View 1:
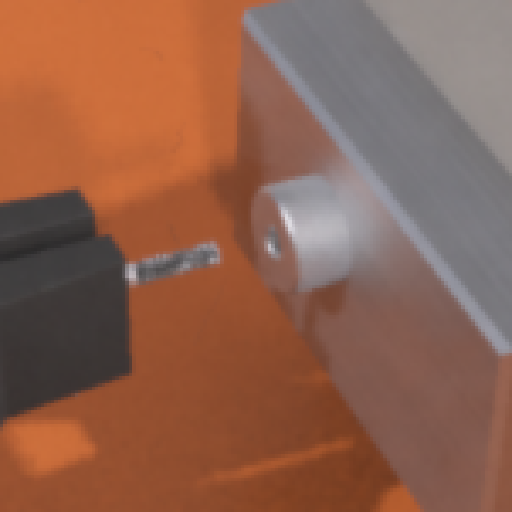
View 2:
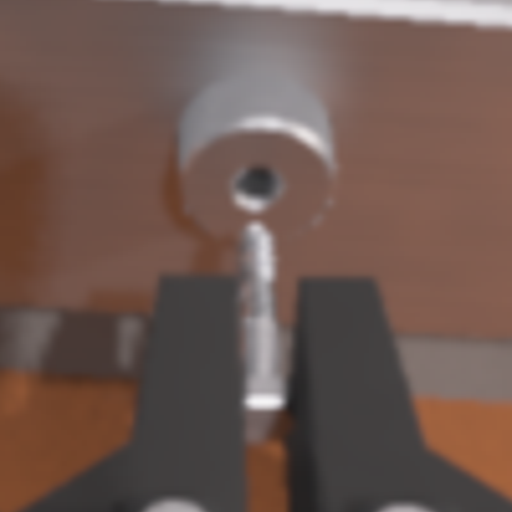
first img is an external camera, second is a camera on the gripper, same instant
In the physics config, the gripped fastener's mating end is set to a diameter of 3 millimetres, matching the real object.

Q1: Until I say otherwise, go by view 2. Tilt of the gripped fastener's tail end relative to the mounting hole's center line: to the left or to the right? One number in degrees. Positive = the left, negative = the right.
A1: 1

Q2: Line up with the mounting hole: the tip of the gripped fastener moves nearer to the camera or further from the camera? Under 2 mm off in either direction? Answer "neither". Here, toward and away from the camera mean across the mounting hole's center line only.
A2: neither
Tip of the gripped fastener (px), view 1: (215, 252)
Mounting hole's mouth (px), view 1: (273, 241)
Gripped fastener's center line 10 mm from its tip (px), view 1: (141, 272)
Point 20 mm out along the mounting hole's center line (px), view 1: (125, 280)
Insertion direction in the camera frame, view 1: [0.93, -0.23, 0.27]
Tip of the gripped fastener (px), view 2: (253, 240)
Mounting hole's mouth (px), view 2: (257, 186)
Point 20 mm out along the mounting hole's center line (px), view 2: (270, 340)
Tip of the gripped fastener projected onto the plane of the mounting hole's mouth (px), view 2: (249, 185)
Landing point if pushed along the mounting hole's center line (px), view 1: (270, 238)
